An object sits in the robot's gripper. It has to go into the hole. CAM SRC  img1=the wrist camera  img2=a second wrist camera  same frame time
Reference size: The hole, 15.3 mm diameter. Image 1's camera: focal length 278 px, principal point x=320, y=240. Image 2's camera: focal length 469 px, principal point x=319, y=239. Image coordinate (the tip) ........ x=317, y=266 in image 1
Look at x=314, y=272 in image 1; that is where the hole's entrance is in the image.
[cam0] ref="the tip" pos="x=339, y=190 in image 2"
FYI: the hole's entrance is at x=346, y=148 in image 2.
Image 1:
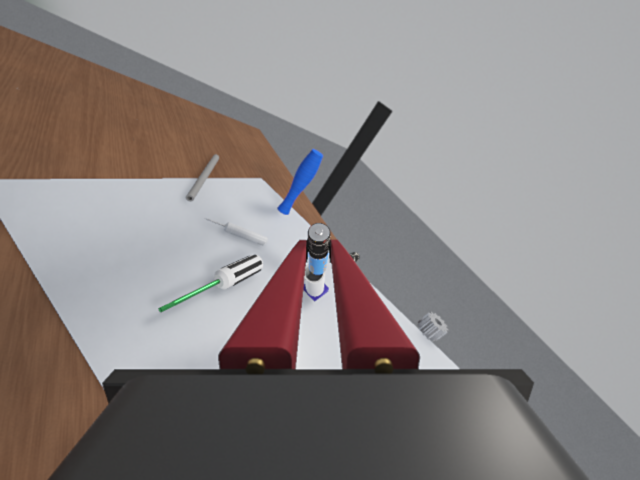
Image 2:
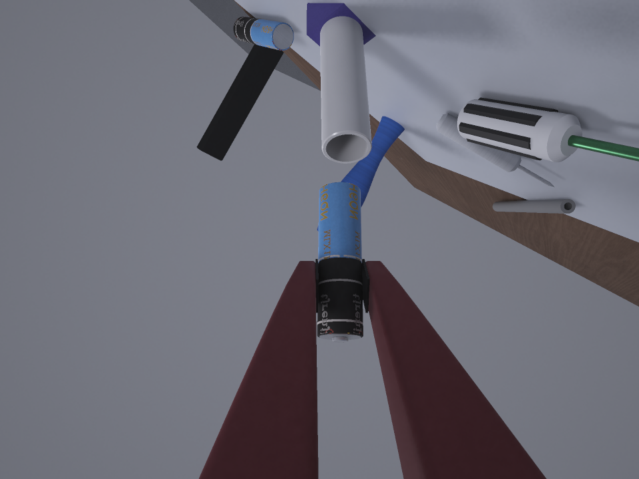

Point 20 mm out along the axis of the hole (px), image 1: x=313, y=266
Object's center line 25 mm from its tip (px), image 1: x=318, y=251
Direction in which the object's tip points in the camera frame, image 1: [-0.02, 0.51, 0.86]
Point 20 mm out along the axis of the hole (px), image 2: x=349, y=194
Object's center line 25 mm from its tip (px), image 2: x=340, y=259
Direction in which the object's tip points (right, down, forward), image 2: [0.01, -0.94, 0.34]
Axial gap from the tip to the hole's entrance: 18 mm
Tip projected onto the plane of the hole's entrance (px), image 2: x=338, y=148
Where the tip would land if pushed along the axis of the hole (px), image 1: x=317, y=272
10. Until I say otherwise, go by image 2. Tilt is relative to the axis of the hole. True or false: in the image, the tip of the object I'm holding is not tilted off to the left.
True
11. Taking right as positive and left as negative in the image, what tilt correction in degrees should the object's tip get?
-2°
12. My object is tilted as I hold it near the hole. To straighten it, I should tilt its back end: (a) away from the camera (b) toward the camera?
b
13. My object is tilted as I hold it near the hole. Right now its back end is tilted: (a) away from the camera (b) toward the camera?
a
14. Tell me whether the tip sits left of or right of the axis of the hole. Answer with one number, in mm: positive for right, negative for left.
-3
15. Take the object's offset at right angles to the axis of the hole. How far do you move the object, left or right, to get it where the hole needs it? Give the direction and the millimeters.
3 mm right
